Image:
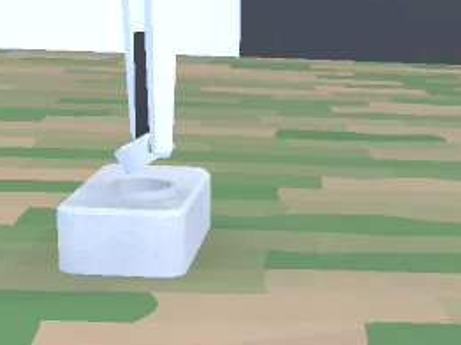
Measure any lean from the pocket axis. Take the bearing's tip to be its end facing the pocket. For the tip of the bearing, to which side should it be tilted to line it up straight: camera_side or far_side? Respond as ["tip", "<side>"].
["tip", "far_side"]
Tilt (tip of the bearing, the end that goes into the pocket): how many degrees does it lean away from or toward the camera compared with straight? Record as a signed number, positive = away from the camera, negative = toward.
-9°
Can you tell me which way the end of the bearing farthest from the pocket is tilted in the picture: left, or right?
Left
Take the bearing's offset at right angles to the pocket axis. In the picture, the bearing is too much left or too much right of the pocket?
Too much right
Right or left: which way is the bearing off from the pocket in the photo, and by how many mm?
Right, 3 mm
